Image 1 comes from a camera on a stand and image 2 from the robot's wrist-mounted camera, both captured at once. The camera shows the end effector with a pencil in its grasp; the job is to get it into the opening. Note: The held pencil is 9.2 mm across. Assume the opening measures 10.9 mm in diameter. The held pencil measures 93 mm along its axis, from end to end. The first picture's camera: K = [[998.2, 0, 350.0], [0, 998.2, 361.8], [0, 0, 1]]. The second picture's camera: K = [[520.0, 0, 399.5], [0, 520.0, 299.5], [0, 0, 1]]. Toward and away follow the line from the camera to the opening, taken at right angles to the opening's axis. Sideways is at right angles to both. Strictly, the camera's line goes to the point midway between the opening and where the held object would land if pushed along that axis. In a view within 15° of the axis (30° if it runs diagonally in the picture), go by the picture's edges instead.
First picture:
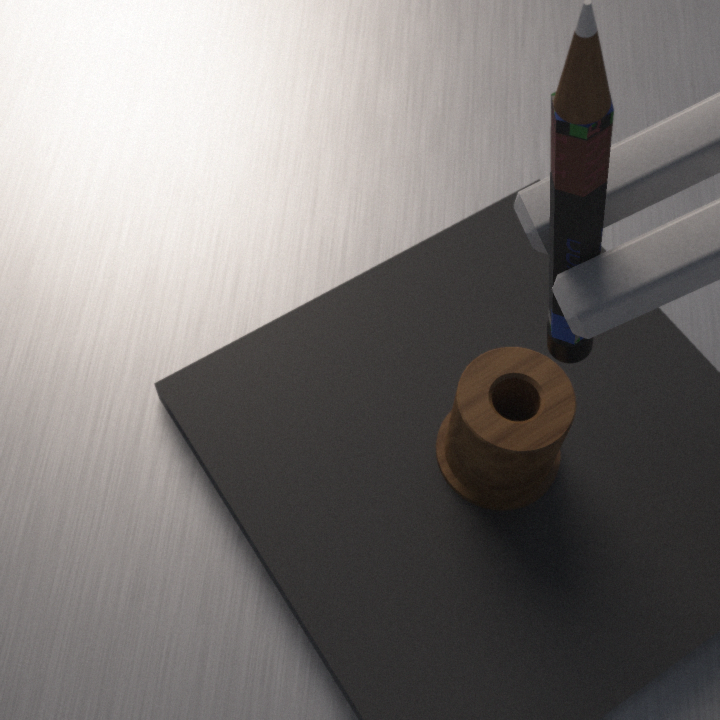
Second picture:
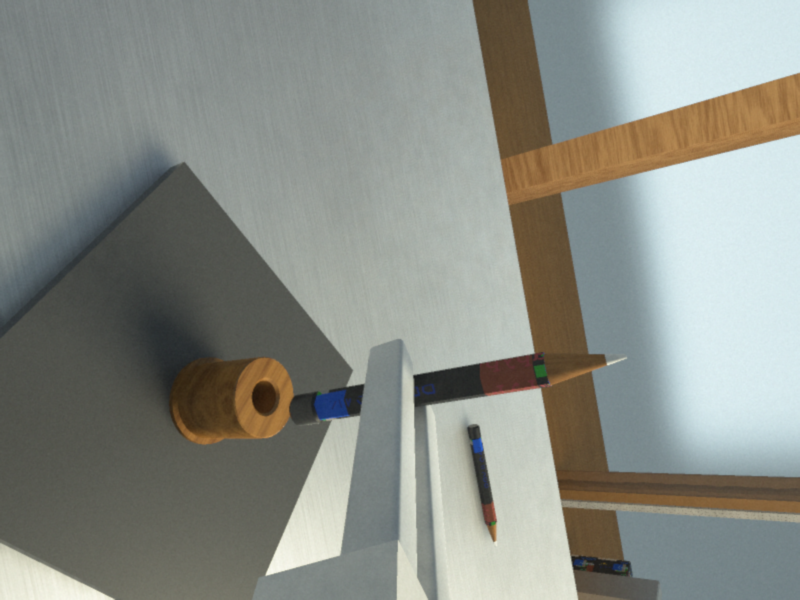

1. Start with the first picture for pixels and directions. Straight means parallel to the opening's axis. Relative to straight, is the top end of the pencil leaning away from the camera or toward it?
It leans 6.5 degrees toward the camera.
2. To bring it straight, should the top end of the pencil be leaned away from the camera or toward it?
Lean it 6.5 degrees away from the camera.
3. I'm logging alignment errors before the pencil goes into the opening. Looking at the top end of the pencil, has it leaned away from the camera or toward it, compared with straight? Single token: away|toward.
toward
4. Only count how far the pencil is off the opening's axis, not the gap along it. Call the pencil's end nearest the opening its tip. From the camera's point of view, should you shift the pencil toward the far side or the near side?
The near side
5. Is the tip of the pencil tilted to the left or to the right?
The tip is tilted to the right.
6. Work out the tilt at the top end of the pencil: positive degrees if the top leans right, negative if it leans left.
-8.9°
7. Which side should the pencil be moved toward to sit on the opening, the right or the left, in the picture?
left
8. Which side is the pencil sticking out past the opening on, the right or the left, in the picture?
right
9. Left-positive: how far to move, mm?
6.3 mm
